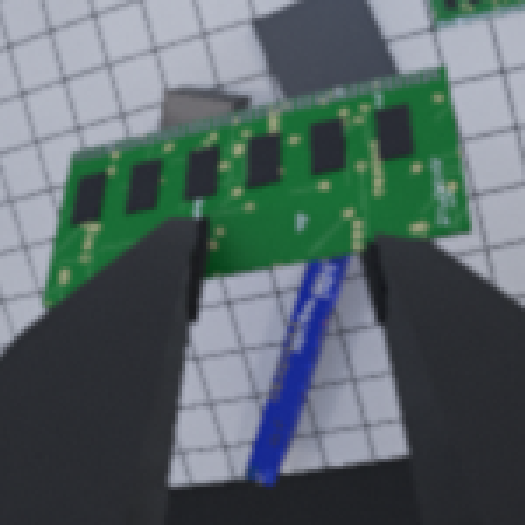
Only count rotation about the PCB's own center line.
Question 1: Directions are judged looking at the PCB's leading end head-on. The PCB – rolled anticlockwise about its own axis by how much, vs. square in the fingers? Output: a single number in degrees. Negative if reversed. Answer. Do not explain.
-20
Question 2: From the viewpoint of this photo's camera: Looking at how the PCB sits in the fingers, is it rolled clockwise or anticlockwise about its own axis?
anticlockwise
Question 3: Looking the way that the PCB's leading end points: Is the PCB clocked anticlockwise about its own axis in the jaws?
yes
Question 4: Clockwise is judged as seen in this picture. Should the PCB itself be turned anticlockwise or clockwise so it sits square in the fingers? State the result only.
clockwise
